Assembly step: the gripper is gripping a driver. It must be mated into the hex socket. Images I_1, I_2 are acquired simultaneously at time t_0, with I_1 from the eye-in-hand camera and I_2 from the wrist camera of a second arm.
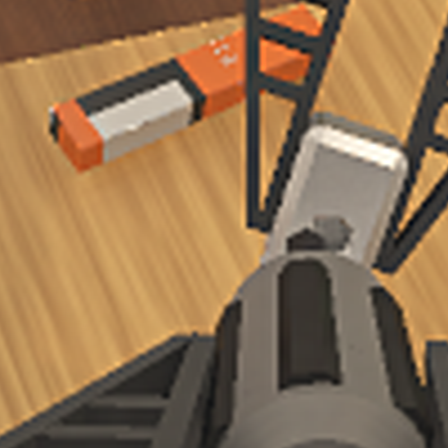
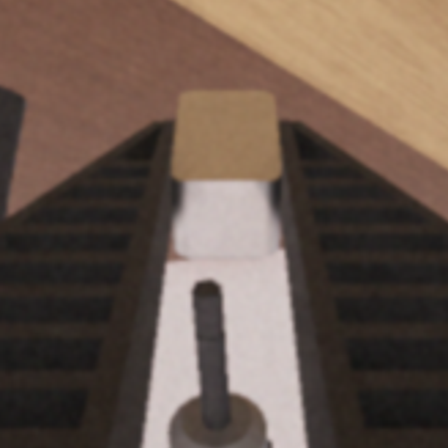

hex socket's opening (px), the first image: (330, 237)
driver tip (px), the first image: (305, 246)
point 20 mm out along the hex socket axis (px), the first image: (329, 273)
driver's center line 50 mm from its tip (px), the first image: (313, 374)
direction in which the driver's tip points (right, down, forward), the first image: [-0.04, -0.33, 0.94]
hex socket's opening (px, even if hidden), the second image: (229, 209)
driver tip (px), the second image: (206, 287)
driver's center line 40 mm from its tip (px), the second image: (218, 440)
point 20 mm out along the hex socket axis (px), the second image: (229, 299)
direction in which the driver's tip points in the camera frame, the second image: [-0.05, -0.86, -0.50]
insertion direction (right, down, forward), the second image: [0.00, -0.87, -0.50]
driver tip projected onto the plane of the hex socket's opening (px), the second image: (205, 214)
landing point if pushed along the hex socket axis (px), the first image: (308, 219)

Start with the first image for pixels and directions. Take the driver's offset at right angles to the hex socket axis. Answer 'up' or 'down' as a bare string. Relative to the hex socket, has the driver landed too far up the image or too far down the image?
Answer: up

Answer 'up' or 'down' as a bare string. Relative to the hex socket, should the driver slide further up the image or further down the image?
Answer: down

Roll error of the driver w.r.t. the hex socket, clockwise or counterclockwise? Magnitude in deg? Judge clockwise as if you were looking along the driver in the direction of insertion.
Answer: Can't tell exactly from this view: probably between 6° clockwise and 22° counterclockwise. I'd look again from closer, or from another side.

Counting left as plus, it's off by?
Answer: 3.4 mm

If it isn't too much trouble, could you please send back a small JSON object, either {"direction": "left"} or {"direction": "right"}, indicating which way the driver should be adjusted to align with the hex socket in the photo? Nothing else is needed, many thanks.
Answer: {"direction": "right"}

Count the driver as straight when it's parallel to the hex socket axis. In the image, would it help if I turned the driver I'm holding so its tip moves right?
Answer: Yes

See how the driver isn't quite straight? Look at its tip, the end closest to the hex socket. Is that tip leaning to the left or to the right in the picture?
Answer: Left
